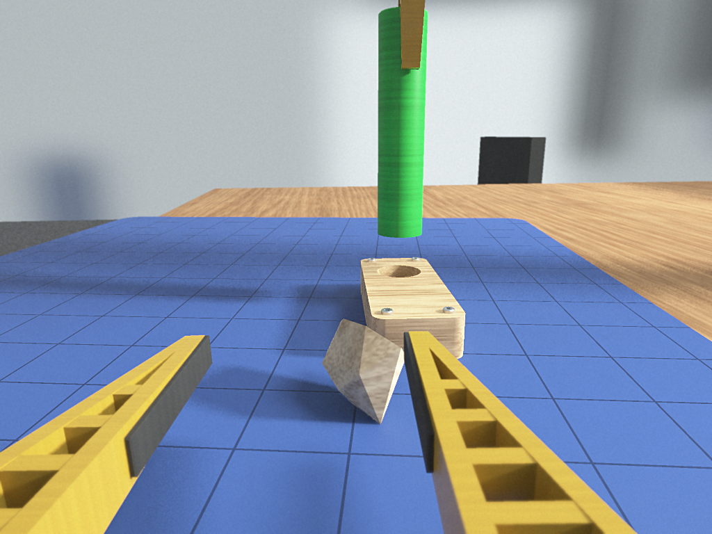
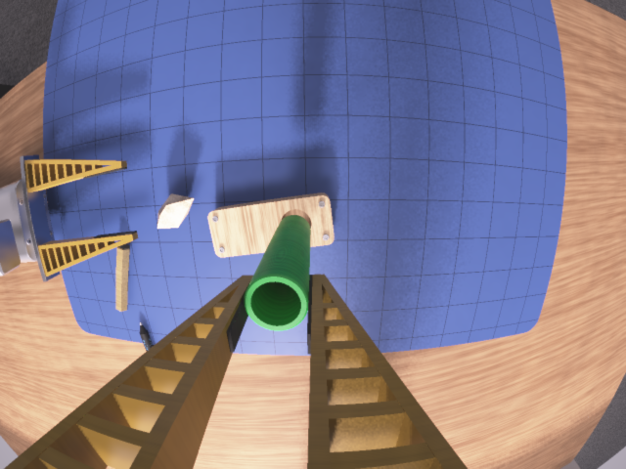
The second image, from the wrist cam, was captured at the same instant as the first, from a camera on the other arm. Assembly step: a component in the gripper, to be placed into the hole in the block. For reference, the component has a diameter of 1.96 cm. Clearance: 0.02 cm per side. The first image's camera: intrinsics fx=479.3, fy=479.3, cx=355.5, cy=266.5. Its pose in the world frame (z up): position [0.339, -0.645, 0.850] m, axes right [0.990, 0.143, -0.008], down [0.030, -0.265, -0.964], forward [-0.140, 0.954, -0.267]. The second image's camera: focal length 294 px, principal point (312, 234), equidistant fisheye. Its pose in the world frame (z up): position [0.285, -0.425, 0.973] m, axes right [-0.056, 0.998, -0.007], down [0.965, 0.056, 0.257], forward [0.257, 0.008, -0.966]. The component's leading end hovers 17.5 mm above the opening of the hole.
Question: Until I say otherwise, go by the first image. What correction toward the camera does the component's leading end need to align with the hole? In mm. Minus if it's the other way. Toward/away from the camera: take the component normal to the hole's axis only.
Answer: +0.1

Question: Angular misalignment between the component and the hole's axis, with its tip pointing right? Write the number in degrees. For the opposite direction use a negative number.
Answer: 0.0

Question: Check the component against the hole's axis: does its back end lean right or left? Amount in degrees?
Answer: 0.0 degrees

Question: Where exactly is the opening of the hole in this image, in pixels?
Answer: (398, 271)

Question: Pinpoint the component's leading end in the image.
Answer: (399, 233)

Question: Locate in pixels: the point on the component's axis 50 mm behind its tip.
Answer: (401, 115)

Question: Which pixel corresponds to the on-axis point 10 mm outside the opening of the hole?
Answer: (399, 249)

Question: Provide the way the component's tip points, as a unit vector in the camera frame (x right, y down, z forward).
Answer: [0.01, 0.97, 0.26]

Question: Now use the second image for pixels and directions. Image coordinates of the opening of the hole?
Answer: (295, 224)

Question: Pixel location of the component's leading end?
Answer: (294, 231)

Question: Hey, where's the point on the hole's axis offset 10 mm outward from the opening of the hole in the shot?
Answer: (294, 228)

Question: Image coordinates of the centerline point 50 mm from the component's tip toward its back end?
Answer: (286, 260)

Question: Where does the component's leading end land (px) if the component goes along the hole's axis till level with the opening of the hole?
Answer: (296, 224)

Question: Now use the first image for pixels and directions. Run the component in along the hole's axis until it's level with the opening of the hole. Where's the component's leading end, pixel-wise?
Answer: (398, 271)
